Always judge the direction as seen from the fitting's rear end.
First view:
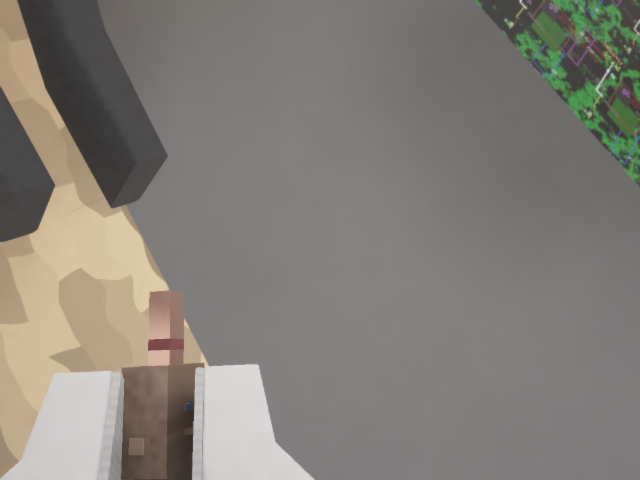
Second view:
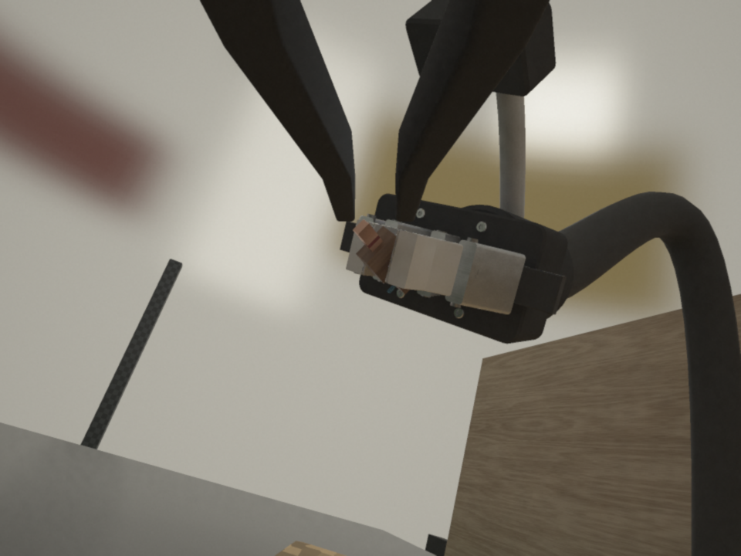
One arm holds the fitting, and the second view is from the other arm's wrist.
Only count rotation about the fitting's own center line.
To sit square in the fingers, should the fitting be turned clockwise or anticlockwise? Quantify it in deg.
clockwise, 19°
